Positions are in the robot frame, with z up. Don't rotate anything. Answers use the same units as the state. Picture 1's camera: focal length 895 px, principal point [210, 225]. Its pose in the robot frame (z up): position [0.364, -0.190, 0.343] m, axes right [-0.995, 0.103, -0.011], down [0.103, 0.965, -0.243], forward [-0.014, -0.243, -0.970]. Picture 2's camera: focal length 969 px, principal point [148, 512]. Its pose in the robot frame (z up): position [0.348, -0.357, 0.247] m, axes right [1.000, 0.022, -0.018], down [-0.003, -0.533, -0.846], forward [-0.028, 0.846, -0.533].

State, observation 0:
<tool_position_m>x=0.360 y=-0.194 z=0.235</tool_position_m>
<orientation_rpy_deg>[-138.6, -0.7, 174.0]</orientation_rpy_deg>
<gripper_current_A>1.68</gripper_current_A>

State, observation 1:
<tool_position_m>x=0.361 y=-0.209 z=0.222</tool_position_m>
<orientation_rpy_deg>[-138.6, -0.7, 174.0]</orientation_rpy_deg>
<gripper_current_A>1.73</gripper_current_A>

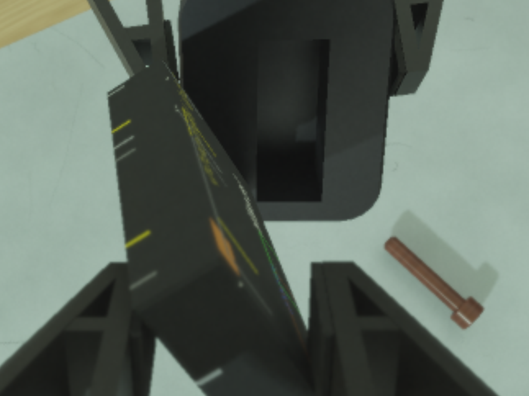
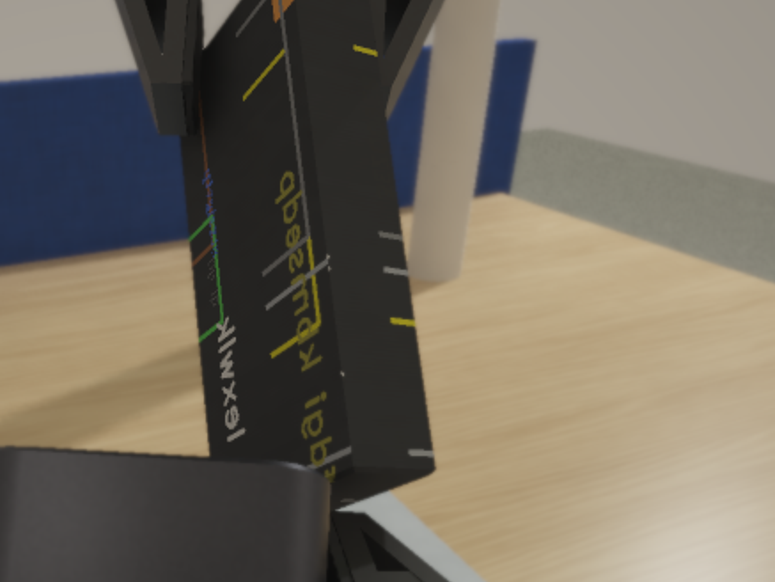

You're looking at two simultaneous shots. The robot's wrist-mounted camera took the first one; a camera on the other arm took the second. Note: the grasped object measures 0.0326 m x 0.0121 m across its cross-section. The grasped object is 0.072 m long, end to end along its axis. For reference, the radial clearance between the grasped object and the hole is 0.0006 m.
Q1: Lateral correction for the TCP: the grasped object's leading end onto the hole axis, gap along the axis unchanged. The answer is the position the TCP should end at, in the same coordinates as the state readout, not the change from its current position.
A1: x=0.340 y=-0.208 z=0.224
